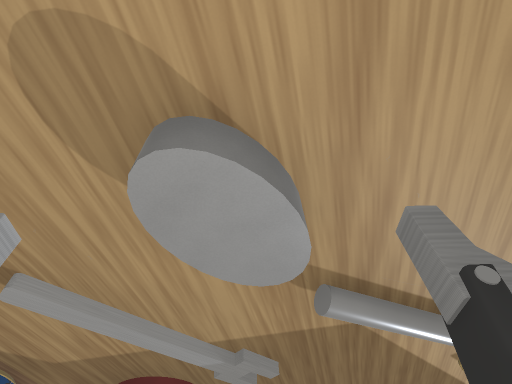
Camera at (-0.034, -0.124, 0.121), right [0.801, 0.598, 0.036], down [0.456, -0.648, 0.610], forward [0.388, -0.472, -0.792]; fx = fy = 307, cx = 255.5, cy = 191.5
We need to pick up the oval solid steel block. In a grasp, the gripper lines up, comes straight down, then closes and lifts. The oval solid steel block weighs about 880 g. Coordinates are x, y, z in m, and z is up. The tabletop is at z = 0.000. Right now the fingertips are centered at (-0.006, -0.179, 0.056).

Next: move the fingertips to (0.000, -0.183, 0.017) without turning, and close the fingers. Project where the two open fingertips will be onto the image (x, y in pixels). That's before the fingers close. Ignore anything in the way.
(85, 167) and (361, 164)

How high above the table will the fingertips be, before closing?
0.017 m

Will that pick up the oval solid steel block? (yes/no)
no
